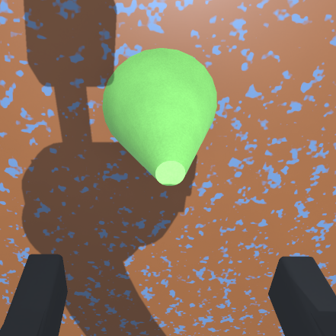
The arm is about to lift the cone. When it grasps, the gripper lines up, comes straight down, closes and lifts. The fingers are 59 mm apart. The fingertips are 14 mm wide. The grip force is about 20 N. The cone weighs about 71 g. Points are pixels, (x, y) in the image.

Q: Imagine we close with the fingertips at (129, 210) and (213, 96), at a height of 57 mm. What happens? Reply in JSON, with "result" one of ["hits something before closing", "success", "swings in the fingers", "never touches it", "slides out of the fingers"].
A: {"result": "success"}
